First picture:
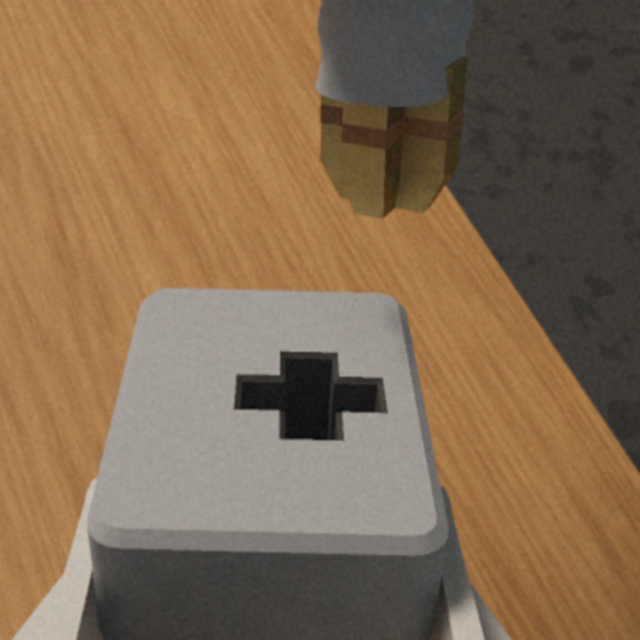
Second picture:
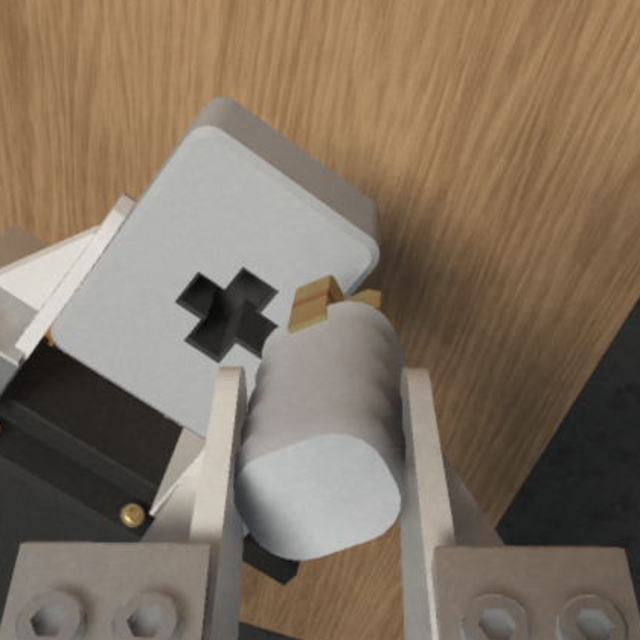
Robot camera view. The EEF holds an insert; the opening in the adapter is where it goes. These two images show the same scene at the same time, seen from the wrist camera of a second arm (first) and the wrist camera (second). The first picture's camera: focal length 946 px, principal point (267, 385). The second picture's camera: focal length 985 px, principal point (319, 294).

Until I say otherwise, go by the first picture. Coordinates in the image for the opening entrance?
(310, 393)
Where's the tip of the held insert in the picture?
(386, 200)
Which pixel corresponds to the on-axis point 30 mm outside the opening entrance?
(322, 154)
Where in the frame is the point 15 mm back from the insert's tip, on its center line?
(392, 80)
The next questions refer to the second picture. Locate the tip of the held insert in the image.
(339, 313)
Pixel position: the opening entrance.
(230, 316)
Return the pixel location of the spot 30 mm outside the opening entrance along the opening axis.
(201, 416)
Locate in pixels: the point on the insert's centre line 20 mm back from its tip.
(331, 379)
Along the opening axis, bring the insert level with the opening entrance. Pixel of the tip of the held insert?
(343, 266)
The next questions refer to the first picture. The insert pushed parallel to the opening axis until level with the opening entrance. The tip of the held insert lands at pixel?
(375, 311)
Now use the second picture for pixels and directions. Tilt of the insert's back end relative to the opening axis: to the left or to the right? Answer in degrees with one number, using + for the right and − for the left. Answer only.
-1
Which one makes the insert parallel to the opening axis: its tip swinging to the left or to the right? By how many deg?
left, 1 degree
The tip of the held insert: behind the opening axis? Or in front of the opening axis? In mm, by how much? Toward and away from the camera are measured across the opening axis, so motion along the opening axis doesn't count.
in front, 13 mm
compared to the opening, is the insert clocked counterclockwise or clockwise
clockwise
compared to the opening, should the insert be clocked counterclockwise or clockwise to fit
counterclockwise
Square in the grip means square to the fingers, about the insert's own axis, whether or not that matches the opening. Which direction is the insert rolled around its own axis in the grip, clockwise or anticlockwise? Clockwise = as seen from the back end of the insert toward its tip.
anticlockwise
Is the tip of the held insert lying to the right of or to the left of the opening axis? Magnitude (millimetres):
right, 17 mm
